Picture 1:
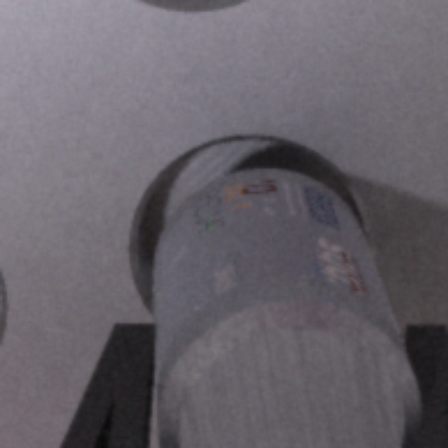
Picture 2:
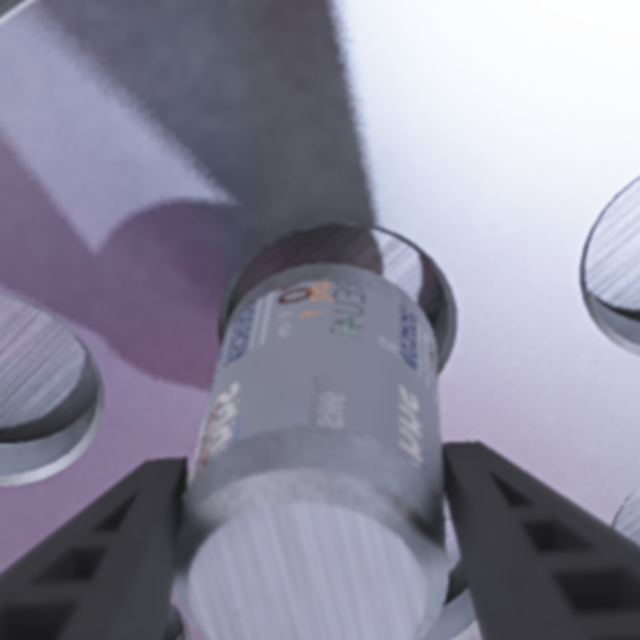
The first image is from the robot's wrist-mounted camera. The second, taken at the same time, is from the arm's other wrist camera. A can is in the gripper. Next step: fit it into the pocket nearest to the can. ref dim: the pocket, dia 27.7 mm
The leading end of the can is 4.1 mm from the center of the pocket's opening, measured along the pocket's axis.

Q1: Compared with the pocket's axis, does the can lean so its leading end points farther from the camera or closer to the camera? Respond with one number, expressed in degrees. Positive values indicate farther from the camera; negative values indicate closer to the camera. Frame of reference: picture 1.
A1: 0

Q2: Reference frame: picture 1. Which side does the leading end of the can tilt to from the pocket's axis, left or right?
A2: left

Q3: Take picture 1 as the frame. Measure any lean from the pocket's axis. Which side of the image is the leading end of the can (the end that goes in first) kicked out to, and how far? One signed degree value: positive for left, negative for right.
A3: 5°

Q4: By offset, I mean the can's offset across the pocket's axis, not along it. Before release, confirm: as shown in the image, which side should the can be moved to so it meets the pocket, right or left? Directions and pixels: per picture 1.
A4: Left

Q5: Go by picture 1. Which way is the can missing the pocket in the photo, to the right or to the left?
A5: It's missing it to the right.
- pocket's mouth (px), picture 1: (251, 251)
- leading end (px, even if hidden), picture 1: (260, 264)
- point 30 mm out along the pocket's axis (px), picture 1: (246, 362)
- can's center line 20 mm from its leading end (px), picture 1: (274, 338)
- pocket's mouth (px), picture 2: (338, 328)
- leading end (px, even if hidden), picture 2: (330, 347)
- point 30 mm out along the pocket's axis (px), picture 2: (351, 487)
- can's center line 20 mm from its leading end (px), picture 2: (320, 451)
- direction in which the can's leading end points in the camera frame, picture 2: [0.02, -0.47, 0.88]
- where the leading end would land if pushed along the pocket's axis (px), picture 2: (329, 329)
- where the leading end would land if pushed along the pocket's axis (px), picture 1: (261, 251)
